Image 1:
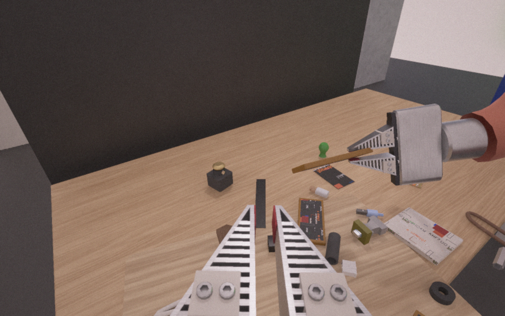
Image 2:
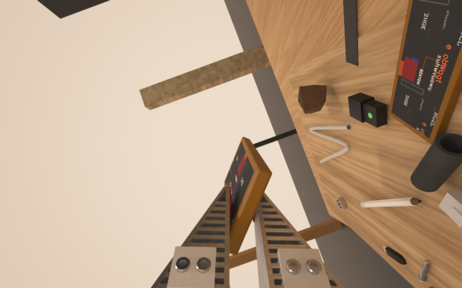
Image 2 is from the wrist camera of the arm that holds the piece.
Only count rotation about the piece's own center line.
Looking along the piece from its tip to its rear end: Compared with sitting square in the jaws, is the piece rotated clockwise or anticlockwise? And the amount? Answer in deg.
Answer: Anticlockwise, 20°
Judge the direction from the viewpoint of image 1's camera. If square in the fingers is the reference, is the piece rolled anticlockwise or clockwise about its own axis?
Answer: Anticlockwise
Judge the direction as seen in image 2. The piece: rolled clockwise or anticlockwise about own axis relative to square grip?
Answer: Clockwise
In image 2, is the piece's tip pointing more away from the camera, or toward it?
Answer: Away
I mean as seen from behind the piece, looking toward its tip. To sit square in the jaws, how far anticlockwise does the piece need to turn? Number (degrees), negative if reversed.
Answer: 20
